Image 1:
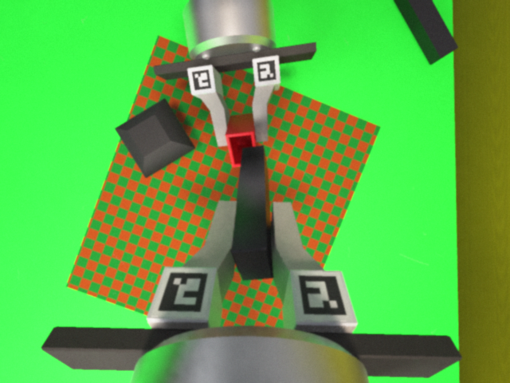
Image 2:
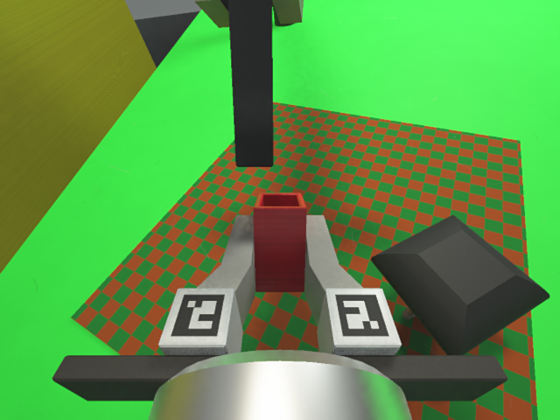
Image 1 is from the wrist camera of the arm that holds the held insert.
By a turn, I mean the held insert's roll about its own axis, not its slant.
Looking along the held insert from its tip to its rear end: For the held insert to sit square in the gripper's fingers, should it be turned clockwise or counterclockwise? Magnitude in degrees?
11° counterclockwise
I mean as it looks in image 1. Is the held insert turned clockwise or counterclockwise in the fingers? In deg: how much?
11° counterclockwise
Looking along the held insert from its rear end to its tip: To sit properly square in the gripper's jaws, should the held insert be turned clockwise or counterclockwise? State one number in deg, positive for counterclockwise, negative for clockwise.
-11
